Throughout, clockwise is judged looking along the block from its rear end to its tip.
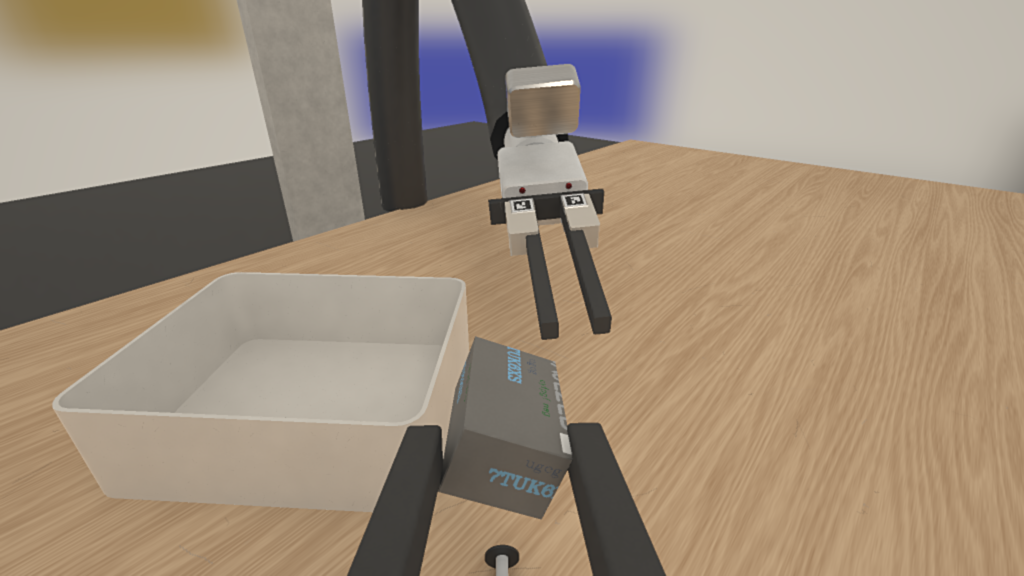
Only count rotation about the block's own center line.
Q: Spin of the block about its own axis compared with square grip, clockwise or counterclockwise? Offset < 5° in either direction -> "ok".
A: Clockwise
